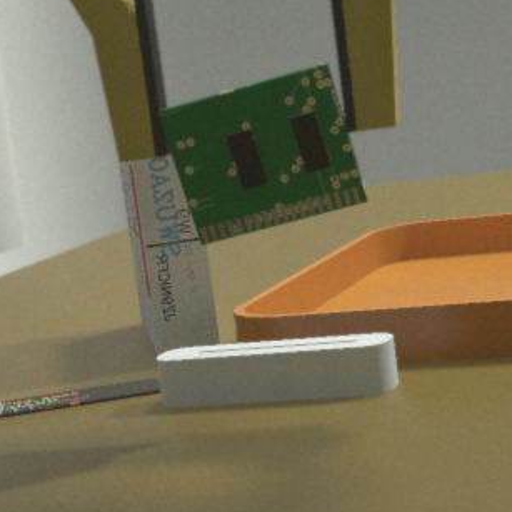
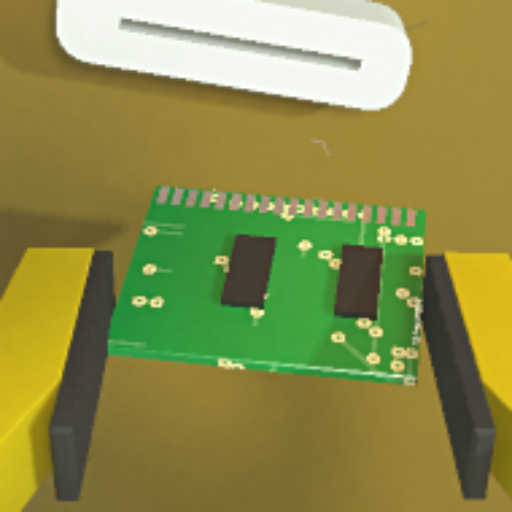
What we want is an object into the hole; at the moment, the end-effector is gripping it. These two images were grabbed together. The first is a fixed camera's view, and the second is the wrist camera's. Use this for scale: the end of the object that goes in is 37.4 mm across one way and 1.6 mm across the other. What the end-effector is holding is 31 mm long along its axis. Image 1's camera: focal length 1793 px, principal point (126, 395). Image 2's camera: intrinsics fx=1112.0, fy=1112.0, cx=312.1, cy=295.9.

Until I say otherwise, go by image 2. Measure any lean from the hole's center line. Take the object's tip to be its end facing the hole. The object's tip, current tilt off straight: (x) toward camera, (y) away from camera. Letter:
x

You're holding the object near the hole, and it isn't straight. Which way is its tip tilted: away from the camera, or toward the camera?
toward

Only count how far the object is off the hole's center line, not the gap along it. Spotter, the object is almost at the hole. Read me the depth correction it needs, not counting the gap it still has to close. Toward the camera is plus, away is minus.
+12.5 mm

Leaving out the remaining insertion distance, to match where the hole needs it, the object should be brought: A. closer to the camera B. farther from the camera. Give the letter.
A

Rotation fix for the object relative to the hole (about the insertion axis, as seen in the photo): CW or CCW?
CW

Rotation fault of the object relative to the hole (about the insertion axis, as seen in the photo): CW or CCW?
CCW
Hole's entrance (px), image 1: (276, 346)
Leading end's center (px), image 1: (284, 223)
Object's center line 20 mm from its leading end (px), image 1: (257, 137)
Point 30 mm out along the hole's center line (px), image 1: (259, 216)
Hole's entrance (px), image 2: (241, 44)
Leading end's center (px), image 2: (290, 201)
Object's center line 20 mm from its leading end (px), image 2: (271, 300)
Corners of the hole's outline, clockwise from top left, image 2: (119, 17), (362, 59), (359, 71), (118, 29)
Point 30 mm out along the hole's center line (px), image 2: (239, 119)
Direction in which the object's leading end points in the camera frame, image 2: [0.11, -0.69, 0.72]
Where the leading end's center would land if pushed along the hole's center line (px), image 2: (285, 119)
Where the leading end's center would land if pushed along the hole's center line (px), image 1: (300, 354)

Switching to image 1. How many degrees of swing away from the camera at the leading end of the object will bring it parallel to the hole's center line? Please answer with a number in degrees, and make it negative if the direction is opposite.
-11

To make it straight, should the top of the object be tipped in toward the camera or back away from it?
It should be tipped 11 degrees back away from the camera.

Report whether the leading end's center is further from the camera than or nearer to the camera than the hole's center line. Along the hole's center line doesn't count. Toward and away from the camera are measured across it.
Nearer
